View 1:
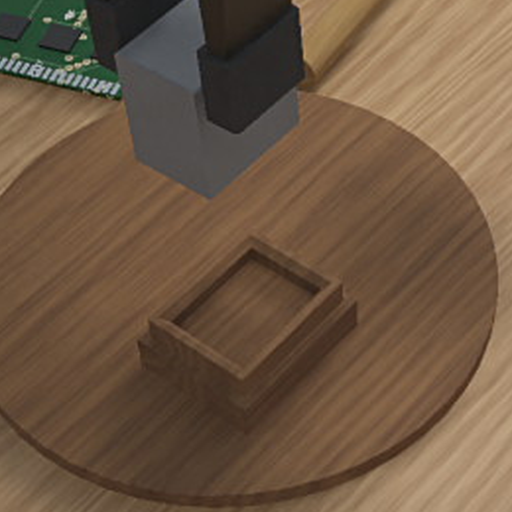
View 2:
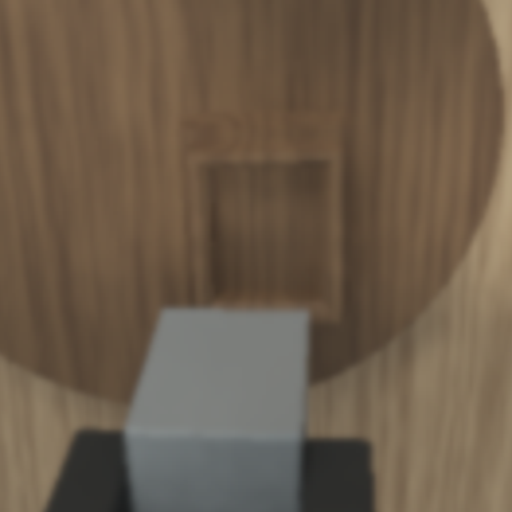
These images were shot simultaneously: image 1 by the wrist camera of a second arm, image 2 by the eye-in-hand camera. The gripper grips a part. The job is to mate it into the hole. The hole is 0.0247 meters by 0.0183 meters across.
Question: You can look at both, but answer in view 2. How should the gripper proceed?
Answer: Swing the part's tail end 2.8° right, pivoting on its leading end. Move the part 2.7 mm right. Then slide it straight in.
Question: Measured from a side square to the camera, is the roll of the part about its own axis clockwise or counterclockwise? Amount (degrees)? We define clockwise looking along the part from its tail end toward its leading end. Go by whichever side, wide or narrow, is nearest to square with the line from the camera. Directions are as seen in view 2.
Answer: counterclockwise, 9.4°
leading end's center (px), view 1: (218, 142)
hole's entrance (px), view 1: (245, 300)
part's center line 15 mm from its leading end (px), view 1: (208, 76)
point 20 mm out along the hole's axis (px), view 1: (239, 231)
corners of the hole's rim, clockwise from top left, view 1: (169, 316), (250, 242), (321, 284), (240, 362)
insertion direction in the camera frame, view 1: [0.05, 0.60, 0.80]
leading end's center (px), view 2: (238, 391)
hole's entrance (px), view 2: (266, 240)
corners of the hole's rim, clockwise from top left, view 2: (207, 171), (323, 170), (322, 306), (214, 306)
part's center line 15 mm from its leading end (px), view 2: (225, 471)
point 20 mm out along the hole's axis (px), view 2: (264, 302)
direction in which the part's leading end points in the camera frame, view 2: [0.11, -0.38, 0.92]
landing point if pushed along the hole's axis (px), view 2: (249, 242)
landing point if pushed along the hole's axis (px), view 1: (234, 294)
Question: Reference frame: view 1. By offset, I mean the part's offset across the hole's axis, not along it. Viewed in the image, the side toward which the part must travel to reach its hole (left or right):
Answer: Right
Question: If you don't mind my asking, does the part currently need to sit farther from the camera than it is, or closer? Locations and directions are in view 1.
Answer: closer
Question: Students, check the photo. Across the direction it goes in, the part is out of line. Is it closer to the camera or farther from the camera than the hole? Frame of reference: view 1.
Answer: Farther
